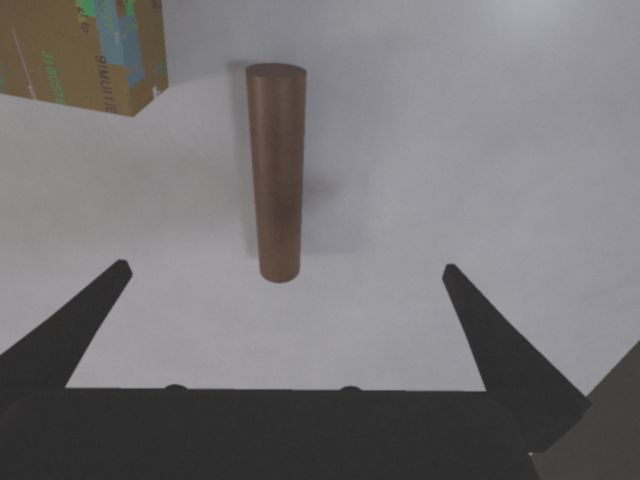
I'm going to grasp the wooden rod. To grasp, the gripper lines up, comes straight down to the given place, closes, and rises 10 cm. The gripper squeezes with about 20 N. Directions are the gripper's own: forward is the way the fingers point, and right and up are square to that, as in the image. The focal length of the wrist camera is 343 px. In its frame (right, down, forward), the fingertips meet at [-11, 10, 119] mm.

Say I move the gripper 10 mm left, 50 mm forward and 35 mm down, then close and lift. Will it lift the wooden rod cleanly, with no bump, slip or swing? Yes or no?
Yes
